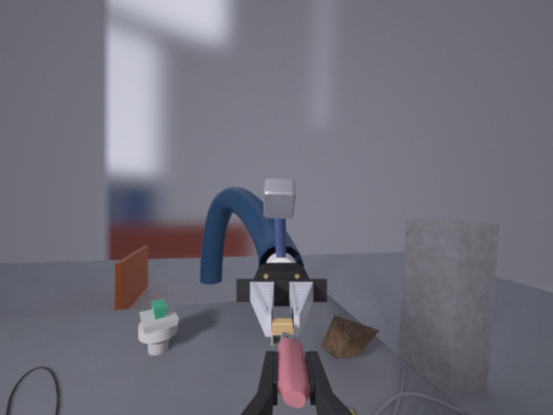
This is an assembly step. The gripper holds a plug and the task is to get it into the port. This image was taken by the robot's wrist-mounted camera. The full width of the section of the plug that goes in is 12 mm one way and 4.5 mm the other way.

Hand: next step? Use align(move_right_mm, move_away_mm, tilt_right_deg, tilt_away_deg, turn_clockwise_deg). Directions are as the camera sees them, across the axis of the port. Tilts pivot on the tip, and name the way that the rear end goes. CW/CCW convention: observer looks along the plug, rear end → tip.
align(-4.8, 2.2, 0, 3, -17)
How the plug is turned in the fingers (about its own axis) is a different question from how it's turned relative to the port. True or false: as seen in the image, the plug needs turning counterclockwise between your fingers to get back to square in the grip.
True
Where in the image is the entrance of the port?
x=282, y=339
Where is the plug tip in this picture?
x=289, y=337
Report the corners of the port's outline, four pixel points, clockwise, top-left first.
x=273, y=336, x=292, y=336, x=292, y=343, x=273, y=343
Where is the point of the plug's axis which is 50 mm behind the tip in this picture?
x=294, y=393
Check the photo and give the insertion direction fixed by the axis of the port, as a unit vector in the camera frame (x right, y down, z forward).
[0.00, 0.00, 1.00]
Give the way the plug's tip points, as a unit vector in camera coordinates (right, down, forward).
[0.01, 0.06, 1.00]
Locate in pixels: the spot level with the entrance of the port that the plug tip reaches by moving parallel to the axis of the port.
x=289, y=336
